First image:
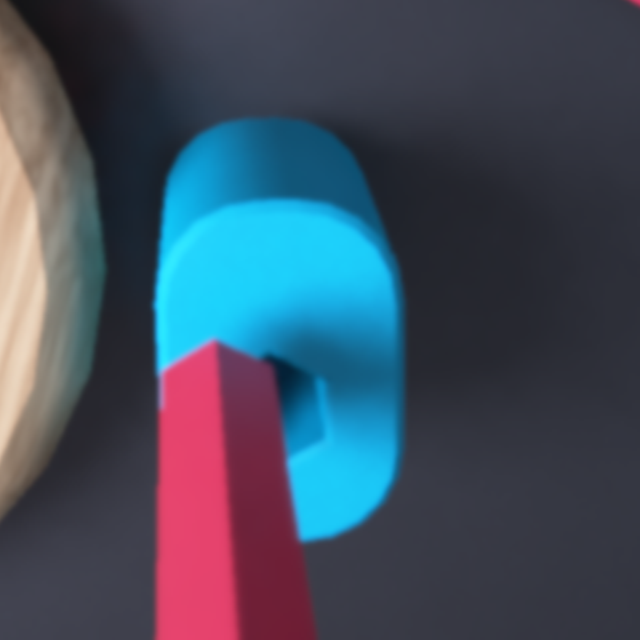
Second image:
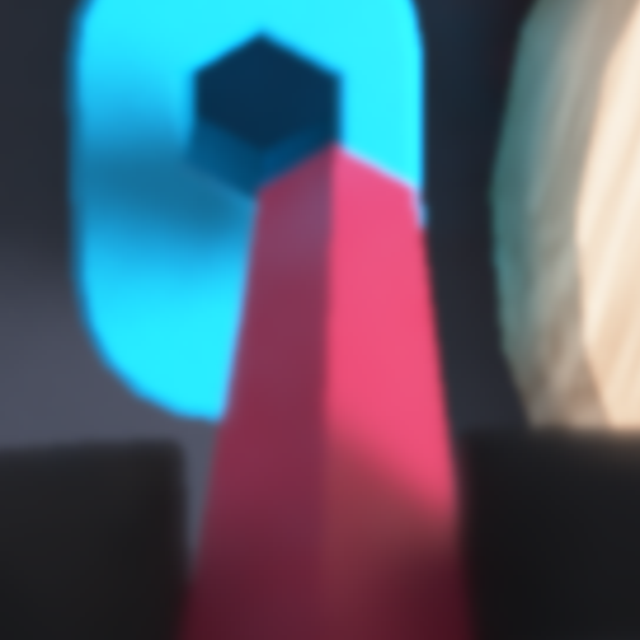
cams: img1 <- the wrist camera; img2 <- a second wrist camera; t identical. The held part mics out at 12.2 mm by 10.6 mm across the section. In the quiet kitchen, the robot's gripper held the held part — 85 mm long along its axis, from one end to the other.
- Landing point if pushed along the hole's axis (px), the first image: (217, 358)
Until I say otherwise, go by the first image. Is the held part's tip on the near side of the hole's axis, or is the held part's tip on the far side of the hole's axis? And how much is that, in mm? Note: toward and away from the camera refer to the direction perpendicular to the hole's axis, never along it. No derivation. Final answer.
Near side, 6.4 mm
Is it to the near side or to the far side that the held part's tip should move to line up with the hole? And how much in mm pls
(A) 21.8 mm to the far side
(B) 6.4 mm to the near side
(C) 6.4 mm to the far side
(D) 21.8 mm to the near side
C
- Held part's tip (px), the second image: (338, 232)
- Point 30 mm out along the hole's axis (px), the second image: (251, 219)
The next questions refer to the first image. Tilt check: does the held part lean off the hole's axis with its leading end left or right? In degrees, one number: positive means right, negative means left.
-1
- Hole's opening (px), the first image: (272, 413)
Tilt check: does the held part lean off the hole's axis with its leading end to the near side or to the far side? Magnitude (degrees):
0°
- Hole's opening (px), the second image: (259, 120)
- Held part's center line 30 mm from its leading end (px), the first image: (231, 587)
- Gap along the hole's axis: 8.7 mm
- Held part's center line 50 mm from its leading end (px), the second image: (332, 486)
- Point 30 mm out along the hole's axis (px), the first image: (290, 590)
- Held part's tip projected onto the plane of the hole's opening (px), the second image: (336, 203)
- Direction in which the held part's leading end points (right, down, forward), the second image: [0.00, -0.14, 0.99]
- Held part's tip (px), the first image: (218, 397)
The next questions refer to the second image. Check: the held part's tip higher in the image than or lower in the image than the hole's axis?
Lower
